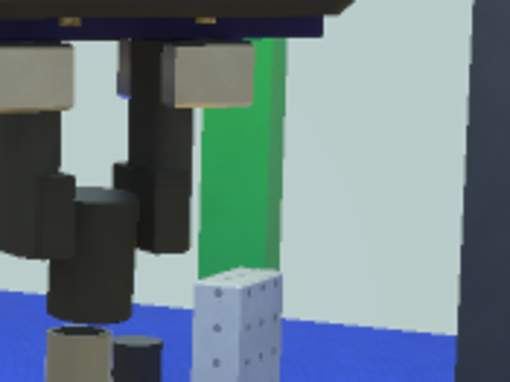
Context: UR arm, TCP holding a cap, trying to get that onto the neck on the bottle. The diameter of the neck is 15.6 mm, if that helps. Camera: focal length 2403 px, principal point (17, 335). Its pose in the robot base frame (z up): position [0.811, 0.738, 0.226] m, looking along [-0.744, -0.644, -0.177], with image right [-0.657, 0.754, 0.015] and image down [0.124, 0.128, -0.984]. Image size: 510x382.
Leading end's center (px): (89, 314)
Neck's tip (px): (79, 330)
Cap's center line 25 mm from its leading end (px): (94, 211)
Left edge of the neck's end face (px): (46, 330)
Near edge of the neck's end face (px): (79, 336)
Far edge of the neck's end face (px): (79, 325)
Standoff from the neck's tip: 3 mm
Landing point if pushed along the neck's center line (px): (88, 329)
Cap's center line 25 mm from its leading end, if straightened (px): (91, 209)
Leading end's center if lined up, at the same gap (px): (79, 316)
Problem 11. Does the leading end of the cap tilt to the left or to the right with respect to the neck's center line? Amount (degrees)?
Left, 2 deg
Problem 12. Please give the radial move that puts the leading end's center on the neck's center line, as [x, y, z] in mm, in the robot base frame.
[3.6, 0.0, 0.0]
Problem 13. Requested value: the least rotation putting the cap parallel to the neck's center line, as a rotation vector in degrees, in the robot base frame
[4, -2, 0]
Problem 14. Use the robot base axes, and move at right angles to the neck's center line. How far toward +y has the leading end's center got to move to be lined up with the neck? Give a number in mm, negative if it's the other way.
0
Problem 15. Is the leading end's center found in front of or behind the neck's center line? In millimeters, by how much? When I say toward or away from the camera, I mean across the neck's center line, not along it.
Unclear from this view: somewhere between 7 mm in front and 10 mm behind. A closer look or another angle would help.
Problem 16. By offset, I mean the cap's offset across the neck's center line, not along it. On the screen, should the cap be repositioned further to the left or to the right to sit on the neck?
It should be repositioned further to the left.
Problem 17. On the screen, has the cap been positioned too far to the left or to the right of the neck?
It has been positioned too far to the right.
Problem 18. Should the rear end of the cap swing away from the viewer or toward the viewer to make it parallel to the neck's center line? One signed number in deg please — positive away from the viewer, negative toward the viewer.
4
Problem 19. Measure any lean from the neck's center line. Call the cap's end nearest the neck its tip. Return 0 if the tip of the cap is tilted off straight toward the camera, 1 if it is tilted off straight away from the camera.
1
